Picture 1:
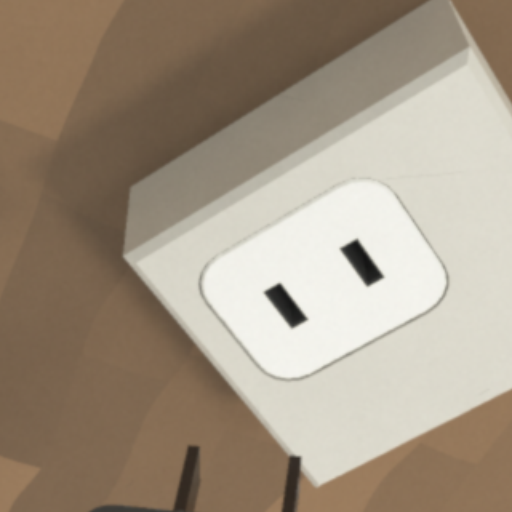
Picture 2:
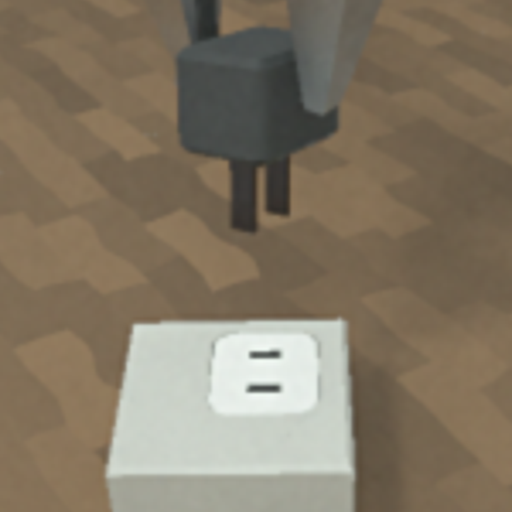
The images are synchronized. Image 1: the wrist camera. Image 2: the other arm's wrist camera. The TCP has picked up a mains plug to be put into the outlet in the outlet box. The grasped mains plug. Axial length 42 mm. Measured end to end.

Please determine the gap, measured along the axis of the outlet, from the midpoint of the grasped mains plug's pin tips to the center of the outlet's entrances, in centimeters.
3.08

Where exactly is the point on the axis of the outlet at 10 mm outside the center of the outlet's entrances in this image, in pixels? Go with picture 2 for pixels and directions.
(262, 335)

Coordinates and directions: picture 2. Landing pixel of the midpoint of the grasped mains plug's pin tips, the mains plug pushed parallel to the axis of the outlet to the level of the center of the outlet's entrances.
(266, 334)

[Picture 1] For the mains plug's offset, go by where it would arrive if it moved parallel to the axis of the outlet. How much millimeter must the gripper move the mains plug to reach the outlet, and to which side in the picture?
12.6 mm to the right

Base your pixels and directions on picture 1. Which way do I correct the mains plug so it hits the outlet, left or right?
right

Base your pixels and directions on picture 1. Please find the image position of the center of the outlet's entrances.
(323, 284)

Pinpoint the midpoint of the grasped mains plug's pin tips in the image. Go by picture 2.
(261, 222)

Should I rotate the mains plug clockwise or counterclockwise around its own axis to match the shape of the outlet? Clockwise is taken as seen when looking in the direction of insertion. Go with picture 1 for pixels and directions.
counterclockwise

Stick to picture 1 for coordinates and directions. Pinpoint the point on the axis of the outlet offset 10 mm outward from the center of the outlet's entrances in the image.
(329, 323)

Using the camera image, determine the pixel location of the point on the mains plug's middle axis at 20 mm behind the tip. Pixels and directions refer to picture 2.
(260, 137)

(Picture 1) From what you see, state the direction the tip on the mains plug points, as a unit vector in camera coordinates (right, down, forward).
[0.15, -0.61, 0.78]

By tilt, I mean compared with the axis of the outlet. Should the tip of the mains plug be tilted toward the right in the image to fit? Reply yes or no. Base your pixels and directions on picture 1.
no

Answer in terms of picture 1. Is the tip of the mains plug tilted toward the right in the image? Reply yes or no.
yes

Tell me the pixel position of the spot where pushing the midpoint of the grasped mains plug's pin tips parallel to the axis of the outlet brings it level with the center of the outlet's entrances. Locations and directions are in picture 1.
(239, 331)

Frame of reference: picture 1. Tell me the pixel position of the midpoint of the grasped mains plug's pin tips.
(244, 466)

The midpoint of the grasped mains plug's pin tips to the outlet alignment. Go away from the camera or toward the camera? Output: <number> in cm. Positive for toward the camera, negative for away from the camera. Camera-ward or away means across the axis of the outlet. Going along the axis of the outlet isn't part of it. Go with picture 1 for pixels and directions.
0.66

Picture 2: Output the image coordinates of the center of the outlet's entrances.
(264, 370)

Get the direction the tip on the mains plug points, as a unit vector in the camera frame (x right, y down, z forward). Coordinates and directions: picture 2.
[0.01, 0.90, 0.44]

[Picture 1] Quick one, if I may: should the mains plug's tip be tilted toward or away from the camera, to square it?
Away

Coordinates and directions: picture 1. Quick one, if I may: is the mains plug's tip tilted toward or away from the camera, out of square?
Toward

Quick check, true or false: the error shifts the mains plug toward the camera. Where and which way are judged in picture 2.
False

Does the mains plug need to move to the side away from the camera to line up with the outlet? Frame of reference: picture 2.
No
